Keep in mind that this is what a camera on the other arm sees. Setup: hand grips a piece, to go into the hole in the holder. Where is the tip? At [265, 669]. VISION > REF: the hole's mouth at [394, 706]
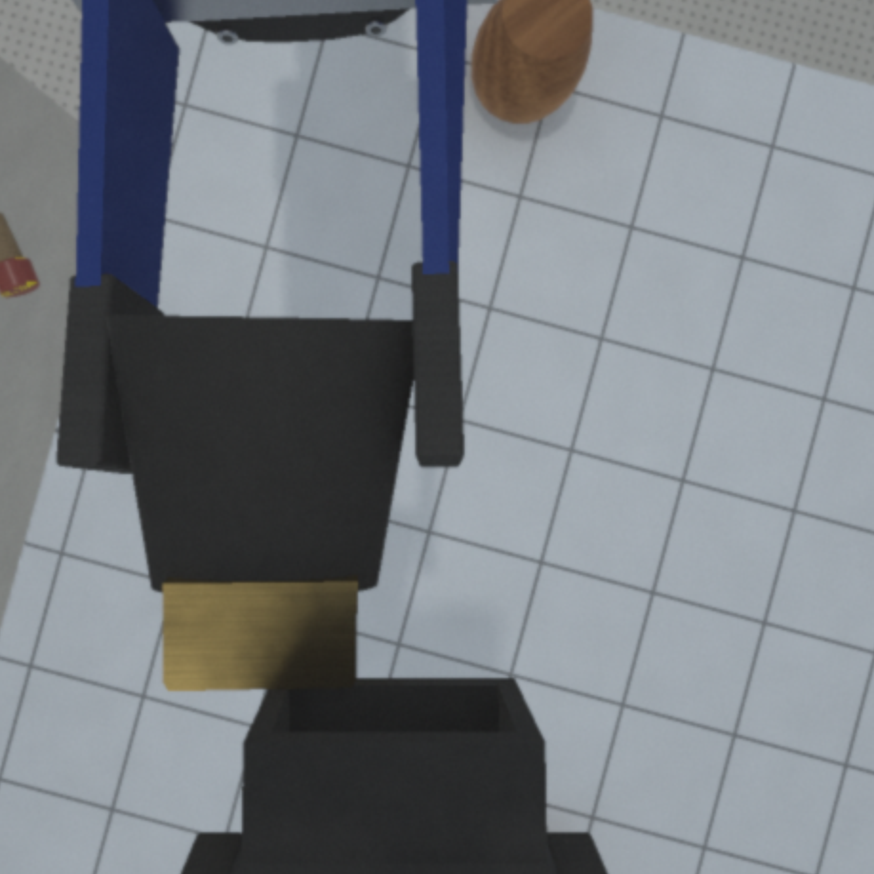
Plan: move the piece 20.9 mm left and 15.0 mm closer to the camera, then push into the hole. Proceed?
No. That move goes the wrong way. Tilt the piece's rear end 7° farther from the camera, pivoting on its tip. Roll it 4° clockwise, as seen from its rear end. Move the piece 20.9 mm right and 15.0 mm closer to the camera. Then guide it straight in.
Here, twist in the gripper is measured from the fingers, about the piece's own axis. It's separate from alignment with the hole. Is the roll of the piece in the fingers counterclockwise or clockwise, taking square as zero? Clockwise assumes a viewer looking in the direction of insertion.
Counterclockwise
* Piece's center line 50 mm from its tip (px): [267, 380]
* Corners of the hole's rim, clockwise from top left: [289, 685], [498, 685], [516, 731], [271, 731]
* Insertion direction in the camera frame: [0.00, 1.00, -0.07]
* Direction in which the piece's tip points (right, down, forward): [-0.02, 1.00, 0.05]
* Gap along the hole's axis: 1.1 mm
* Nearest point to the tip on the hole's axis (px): [394, 699]
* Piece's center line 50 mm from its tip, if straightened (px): [268, 380]
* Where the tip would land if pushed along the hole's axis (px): [265, 676]
